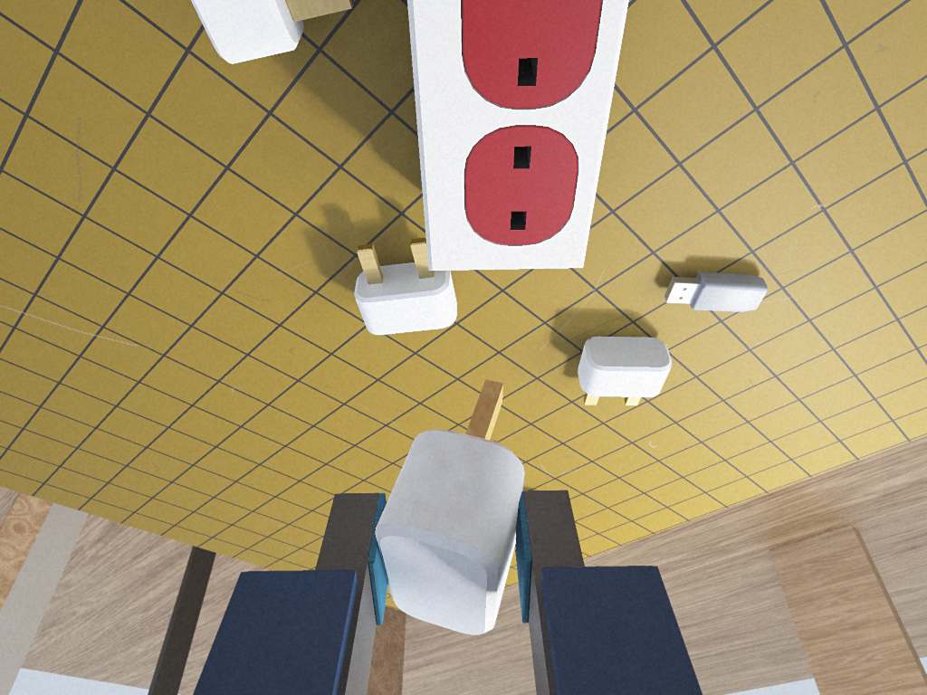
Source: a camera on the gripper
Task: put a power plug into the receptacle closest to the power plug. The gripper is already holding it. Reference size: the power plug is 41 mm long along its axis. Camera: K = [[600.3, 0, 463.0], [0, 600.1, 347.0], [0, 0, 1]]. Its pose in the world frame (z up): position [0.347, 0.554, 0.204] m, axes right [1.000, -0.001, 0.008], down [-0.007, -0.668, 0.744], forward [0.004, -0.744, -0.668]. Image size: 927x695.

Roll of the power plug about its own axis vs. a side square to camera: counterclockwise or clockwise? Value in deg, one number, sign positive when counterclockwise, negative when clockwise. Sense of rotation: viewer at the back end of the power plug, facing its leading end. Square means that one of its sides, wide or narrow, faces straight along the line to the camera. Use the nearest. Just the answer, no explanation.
10
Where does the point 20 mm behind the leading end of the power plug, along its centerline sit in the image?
(468, 492)
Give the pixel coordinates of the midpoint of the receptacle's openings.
(520, 190)
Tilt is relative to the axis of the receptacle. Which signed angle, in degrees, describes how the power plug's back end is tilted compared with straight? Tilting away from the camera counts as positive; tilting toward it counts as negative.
-3°
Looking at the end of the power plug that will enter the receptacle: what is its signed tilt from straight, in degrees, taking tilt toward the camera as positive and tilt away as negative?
-3°
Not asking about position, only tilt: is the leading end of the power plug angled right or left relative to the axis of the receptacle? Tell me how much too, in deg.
17° right
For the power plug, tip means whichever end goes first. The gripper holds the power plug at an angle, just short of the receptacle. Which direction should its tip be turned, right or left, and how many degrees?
Left, 17 degrees
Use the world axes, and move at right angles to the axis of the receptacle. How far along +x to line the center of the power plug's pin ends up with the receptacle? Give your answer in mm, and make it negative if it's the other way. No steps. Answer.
11
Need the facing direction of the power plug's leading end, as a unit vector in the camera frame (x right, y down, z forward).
[0.29, -0.70, 0.66]
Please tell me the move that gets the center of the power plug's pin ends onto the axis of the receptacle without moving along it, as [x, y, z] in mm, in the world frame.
[10.8, 11.9, 0.0]
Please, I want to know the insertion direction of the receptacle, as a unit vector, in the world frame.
[0.00, 0.00, -1.00]
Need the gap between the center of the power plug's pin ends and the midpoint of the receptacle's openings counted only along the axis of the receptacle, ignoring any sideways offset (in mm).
75
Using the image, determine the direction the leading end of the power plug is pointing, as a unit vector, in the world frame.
[0.30, -0.02, -0.95]
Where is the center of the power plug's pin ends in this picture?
(493, 419)
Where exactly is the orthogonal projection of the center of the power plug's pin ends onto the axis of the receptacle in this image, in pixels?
(544, 387)
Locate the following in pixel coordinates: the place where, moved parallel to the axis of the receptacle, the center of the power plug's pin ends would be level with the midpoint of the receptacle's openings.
(483, 223)
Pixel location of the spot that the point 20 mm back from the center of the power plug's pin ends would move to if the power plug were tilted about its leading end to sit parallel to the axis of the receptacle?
(497, 497)
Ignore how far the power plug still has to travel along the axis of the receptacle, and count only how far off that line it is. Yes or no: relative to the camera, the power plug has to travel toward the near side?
Yes
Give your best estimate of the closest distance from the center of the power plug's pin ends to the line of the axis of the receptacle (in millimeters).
16
